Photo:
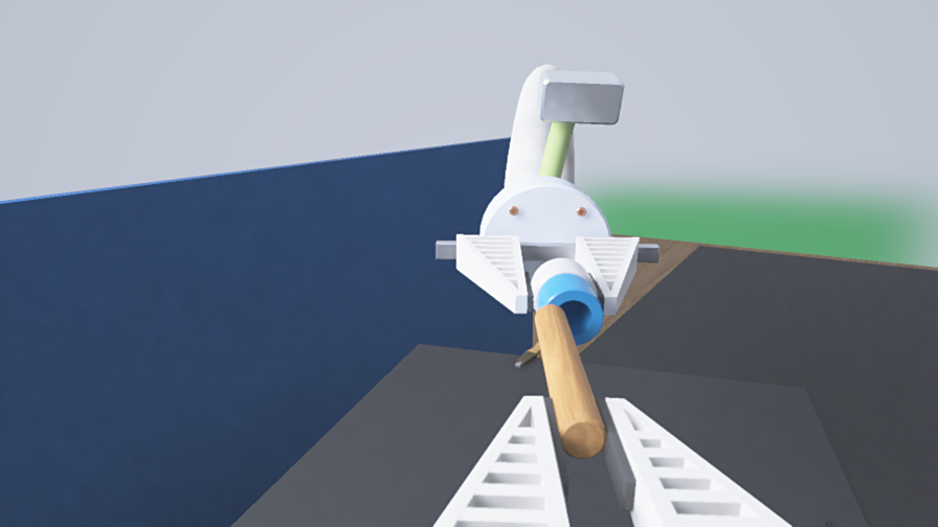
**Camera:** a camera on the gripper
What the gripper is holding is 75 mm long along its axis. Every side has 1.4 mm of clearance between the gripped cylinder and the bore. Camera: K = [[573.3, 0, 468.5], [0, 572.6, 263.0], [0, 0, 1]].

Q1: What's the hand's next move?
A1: Move the gripped cylinder 7.4 mm right and 2.6 mm away from the camera. Then push it straight in.
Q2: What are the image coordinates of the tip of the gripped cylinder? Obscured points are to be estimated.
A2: [550, 318]
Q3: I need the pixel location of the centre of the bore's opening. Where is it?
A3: [572, 318]
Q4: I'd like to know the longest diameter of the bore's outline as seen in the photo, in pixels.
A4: 39 px
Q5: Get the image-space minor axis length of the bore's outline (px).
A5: 36 px
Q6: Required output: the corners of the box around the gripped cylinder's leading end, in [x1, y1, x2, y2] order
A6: [536, 305, 563, 330]
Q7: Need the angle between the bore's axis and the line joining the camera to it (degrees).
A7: 23 degrees
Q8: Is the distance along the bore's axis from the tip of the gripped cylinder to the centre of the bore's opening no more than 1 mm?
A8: yes
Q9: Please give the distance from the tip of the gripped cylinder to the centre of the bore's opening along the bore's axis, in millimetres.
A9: 0.2 mm
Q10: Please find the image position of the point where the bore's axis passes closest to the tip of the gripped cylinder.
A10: [572, 318]
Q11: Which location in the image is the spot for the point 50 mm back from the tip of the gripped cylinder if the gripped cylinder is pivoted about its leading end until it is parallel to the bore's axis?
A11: [568, 388]
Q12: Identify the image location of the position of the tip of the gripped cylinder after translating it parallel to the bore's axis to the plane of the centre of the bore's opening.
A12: [549, 317]
